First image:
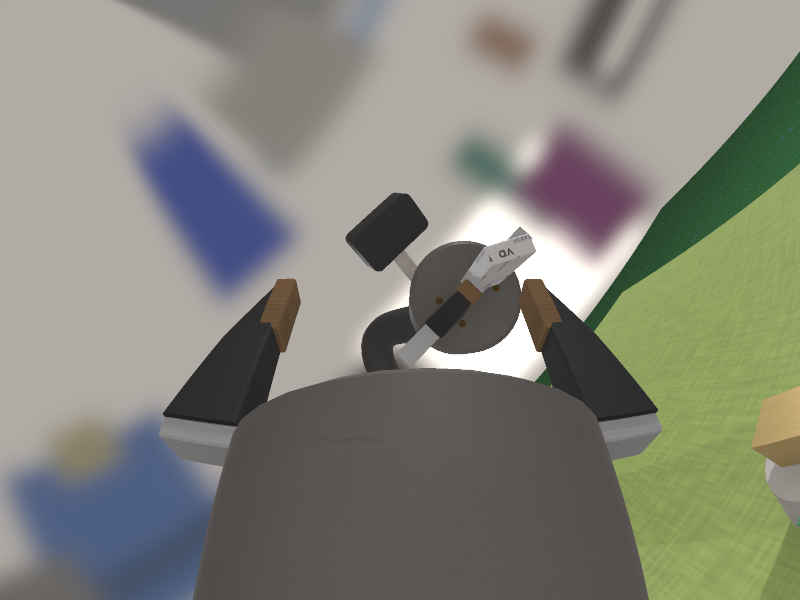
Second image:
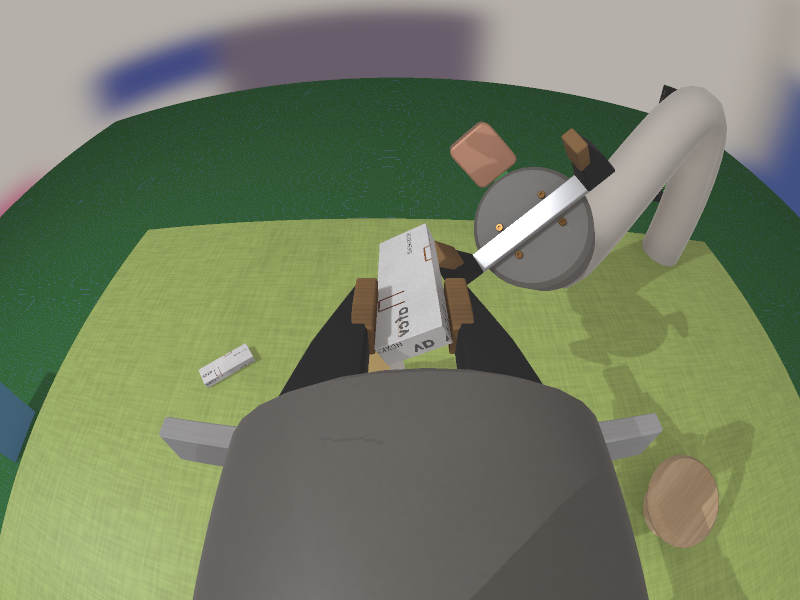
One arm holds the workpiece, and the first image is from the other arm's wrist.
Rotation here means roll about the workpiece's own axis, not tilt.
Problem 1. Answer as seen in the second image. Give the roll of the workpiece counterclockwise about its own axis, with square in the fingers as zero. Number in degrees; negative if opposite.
27
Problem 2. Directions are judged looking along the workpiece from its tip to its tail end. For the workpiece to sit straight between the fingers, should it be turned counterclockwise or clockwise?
counterclockwise
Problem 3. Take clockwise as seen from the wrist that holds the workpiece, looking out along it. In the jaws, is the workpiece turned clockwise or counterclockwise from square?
counterclockwise
